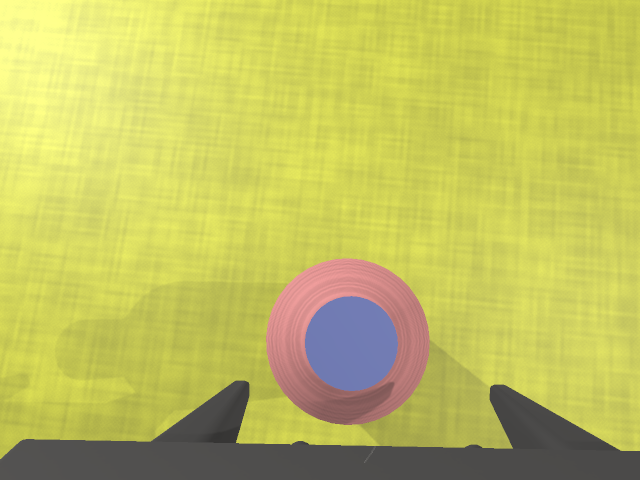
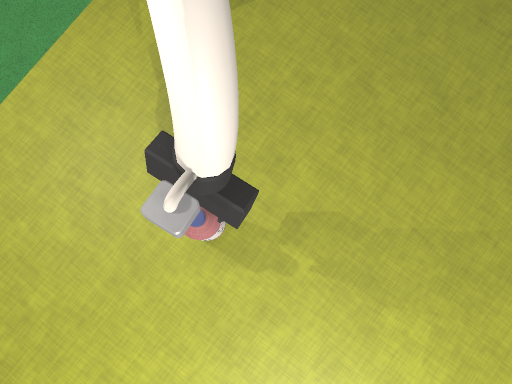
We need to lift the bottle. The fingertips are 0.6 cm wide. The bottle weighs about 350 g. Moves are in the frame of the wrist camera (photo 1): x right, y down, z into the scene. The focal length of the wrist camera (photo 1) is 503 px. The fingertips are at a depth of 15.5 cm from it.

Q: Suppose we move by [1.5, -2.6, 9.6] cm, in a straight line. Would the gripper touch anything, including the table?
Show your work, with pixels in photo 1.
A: Path of the gripper's tip: [368, 391] to [380, 280]
Height above the table: 17.4 cm to 8.4 cm
After 4.3 cm, a finger hits the bottle at [280, 334].
Answer: Yes.
